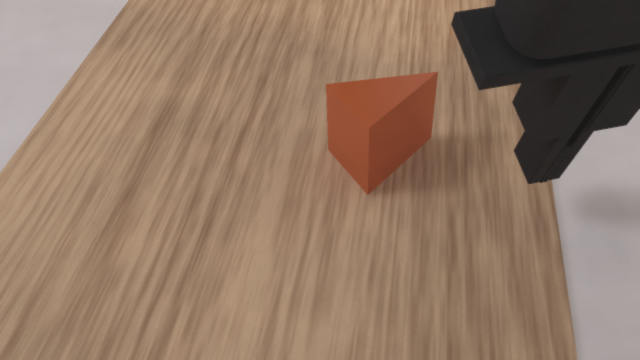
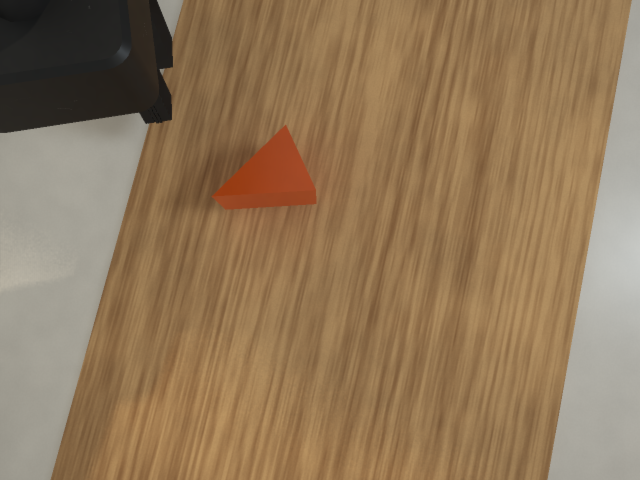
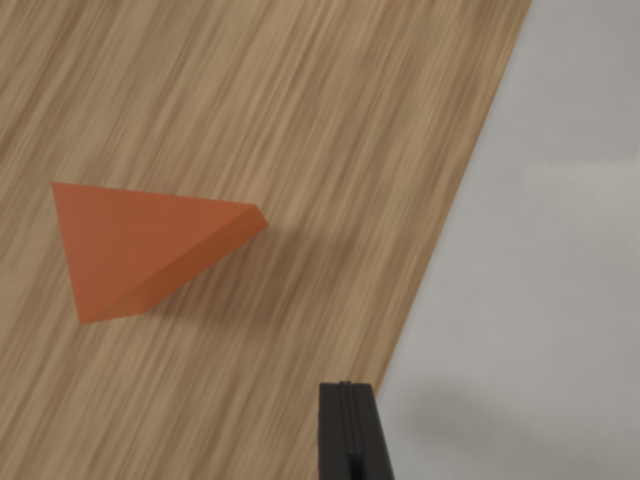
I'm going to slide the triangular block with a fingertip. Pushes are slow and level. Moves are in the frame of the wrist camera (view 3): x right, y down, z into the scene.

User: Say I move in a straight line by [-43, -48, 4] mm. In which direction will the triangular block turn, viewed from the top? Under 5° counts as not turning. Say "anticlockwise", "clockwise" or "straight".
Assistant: anticlockwise

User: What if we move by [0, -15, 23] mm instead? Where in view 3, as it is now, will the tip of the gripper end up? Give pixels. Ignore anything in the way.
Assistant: [339, 333]

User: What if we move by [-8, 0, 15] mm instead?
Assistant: [312, 388]

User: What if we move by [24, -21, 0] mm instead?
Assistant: [434, 327]

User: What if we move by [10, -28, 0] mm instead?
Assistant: [382, 301]

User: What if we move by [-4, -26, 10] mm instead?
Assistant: [327, 303]
